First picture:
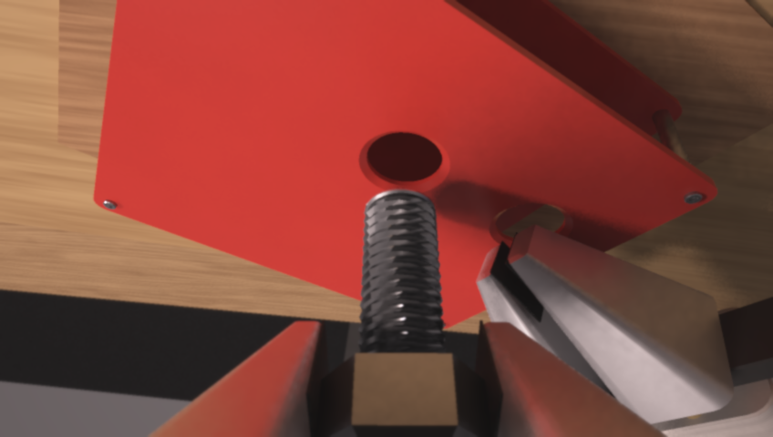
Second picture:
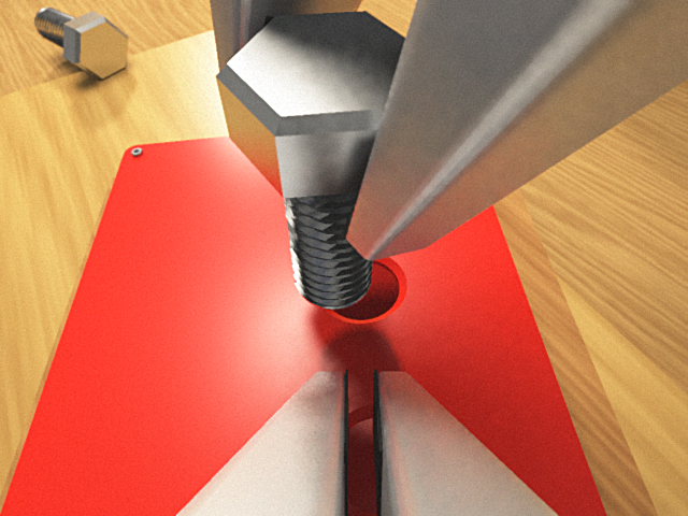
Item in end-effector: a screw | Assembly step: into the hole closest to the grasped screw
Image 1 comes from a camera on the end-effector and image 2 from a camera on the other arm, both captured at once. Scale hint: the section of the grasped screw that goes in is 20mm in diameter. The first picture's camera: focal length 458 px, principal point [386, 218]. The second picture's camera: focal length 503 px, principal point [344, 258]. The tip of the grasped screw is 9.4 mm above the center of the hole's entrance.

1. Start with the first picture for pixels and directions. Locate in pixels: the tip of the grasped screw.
[400, 209]
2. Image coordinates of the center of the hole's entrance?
[404, 164]
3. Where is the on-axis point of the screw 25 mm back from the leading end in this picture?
[401, 289]
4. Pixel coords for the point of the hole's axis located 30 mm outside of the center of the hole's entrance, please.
[394, 257]
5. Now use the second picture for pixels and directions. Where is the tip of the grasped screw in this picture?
[333, 278]
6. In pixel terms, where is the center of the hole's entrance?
[361, 284]
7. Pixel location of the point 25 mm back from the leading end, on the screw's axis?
[332, 213]
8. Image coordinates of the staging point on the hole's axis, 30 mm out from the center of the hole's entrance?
[355, 206]
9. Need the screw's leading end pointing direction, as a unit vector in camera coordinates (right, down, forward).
[0.00, 0.59, 0.80]
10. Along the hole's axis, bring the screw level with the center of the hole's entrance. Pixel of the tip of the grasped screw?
[336, 299]
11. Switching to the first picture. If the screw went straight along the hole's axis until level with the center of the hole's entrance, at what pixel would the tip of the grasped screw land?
[402, 184]
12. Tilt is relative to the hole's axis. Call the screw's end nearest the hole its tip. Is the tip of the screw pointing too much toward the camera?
No
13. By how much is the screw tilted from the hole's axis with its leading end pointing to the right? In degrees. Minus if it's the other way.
-5
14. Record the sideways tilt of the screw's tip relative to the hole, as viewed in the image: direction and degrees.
Left, 5°
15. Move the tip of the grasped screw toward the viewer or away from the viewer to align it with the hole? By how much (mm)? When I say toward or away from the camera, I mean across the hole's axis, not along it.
toward, 8.2 mm
